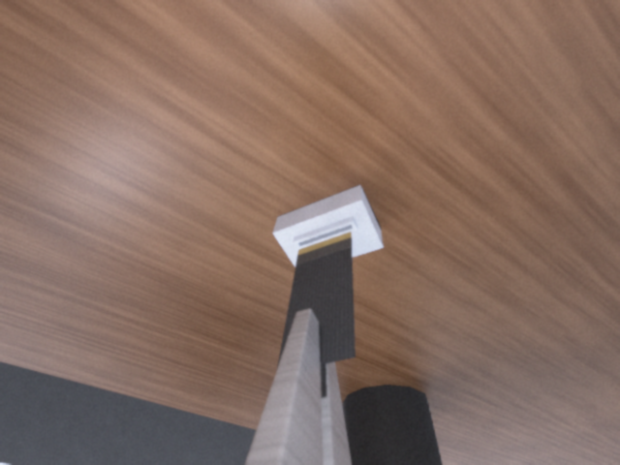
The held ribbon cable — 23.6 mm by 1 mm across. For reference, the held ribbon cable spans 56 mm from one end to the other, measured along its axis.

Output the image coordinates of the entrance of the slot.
(324, 236)
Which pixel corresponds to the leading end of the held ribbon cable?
(324, 241)
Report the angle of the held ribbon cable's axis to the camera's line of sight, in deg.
37 degrees
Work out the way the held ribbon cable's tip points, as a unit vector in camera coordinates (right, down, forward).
[0.08, -0.57, 0.82]
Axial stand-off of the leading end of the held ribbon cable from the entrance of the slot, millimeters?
3.8 mm
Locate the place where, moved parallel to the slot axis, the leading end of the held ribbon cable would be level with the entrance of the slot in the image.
(324, 236)
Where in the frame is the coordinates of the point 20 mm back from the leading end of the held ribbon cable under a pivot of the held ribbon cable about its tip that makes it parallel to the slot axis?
(321, 274)
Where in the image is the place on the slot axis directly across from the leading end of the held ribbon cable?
(324, 241)
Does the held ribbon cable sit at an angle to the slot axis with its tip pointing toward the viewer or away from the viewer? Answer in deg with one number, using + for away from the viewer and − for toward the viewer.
0
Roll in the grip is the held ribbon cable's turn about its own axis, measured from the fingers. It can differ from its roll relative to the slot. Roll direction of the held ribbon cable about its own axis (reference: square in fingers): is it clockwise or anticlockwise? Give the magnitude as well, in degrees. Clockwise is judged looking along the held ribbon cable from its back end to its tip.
Anticlockwise, 4 degrees
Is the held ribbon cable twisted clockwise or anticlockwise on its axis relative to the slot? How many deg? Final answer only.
0 degrees
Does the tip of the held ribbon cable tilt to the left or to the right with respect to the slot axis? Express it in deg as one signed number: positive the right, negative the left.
0
